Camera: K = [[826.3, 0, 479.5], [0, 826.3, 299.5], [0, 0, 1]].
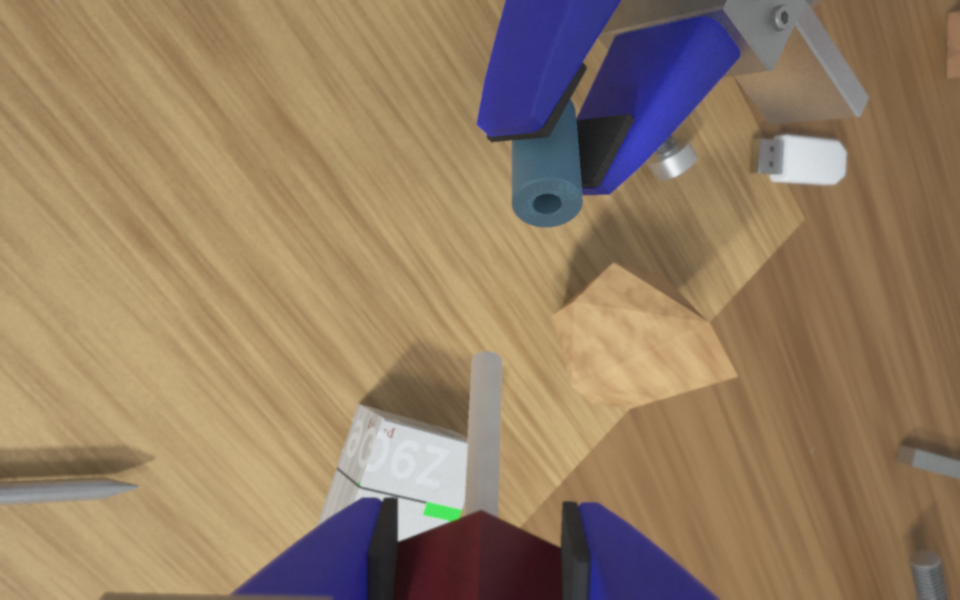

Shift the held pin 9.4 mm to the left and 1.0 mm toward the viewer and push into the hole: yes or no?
No. That move goes the wrong way. Shift the held pin 9.4 mm to the right and 1.0 mm toward the viewer. Then push it straight in.
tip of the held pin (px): (487, 358)
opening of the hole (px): (547, 204)
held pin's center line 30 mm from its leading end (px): (479, 565)
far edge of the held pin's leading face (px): (487, 367)
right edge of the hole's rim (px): (561, 204)
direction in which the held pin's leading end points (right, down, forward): [0.04, -0.78, 0.63]
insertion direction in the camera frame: [0.02, -0.78, 0.62]
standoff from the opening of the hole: 29.5 mm
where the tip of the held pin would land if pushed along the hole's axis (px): (489, 210)
